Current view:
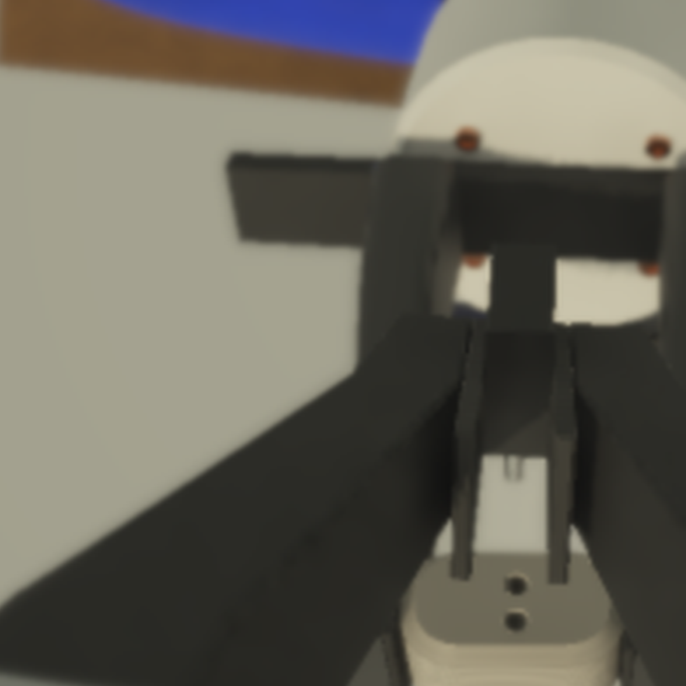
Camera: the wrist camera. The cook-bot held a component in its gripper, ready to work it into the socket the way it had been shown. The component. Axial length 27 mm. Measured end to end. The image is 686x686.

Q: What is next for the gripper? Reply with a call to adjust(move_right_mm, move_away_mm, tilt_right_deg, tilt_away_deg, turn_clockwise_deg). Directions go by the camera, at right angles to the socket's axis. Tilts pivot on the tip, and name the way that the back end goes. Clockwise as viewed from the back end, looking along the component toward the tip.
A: adjust(-0.6, -4.4, -3, 1, -2)
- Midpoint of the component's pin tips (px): (514, 456)
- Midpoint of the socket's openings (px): (515, 602)
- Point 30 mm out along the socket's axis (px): (509, 455)
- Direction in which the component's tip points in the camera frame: [-0.05, 0.76, 0.65]
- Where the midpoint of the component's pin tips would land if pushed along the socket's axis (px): (519, 571)
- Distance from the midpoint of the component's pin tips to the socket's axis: 4.5 mm
